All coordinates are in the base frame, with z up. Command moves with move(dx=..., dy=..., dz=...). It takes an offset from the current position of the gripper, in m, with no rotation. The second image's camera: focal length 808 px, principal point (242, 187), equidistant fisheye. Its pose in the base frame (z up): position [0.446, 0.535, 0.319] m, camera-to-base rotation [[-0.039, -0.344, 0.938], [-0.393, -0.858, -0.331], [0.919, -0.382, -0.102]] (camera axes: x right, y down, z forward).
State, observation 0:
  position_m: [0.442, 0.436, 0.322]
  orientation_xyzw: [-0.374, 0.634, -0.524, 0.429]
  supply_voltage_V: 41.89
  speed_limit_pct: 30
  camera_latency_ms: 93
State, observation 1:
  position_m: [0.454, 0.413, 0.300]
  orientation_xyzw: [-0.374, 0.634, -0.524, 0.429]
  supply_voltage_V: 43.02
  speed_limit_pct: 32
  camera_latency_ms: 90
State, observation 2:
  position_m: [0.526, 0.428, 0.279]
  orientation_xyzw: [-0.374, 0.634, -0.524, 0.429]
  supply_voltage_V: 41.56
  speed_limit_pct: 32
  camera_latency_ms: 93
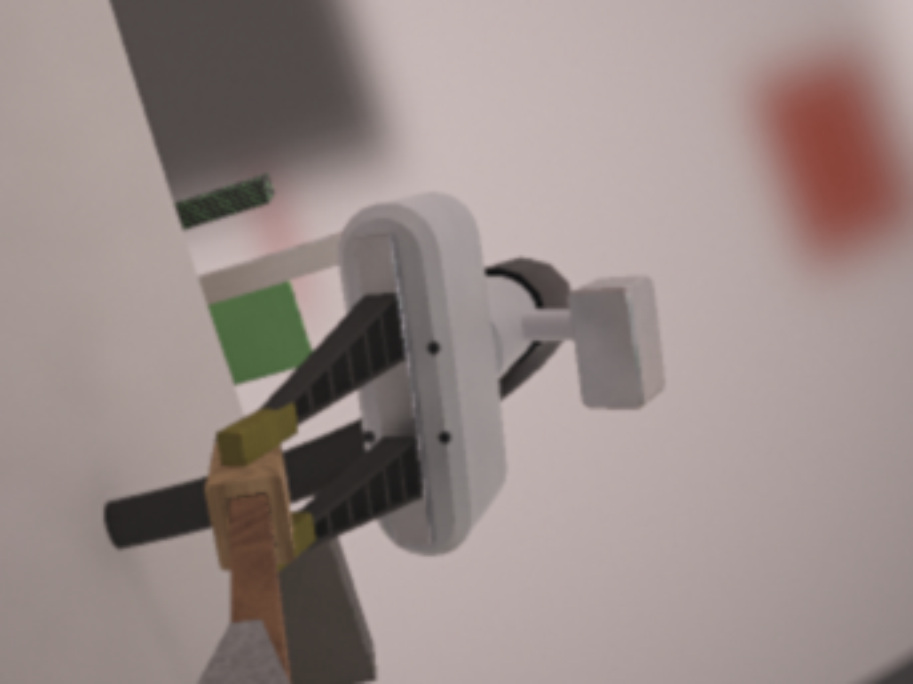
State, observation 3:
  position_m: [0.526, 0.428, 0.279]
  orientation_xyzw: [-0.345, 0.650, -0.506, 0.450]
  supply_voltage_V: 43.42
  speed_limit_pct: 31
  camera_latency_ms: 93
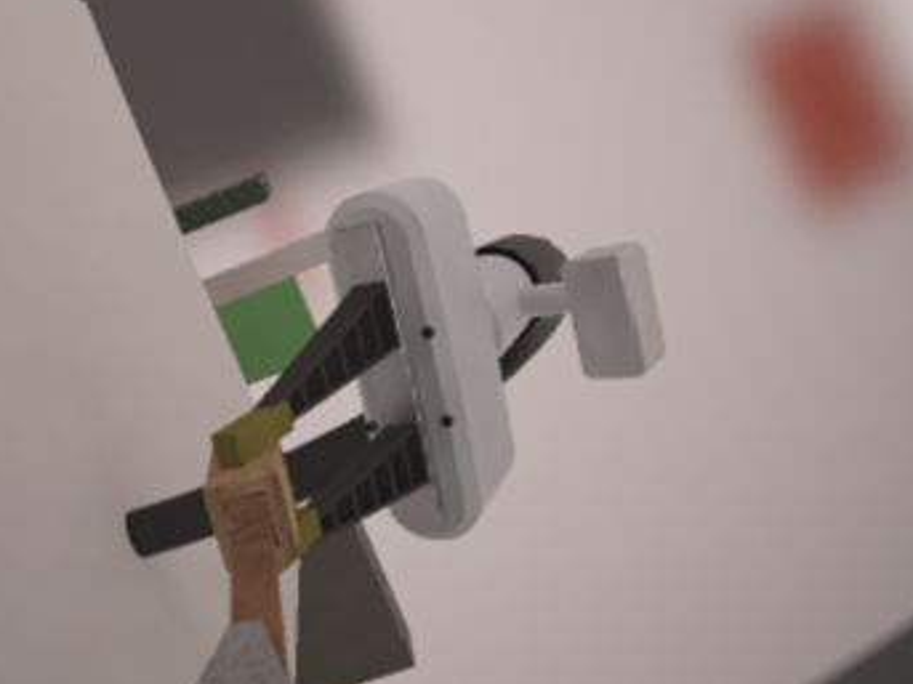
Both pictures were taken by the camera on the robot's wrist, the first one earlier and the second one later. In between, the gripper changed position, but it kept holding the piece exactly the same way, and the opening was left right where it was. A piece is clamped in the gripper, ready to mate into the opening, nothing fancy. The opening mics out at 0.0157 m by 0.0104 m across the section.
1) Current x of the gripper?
0.526 m
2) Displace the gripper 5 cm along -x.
move(dx=-0.050, dy=0.000, dz=0.000)
